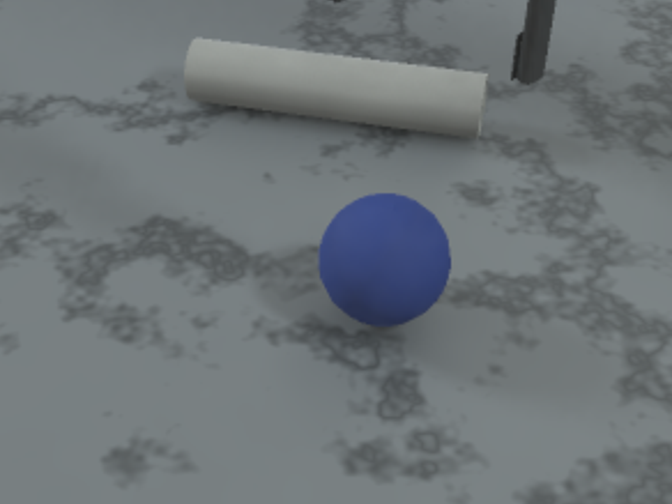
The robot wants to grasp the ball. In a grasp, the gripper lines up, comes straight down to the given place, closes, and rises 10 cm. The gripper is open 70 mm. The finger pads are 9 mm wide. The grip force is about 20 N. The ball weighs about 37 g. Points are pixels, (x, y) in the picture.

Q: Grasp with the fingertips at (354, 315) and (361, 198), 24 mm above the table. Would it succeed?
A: Yes.
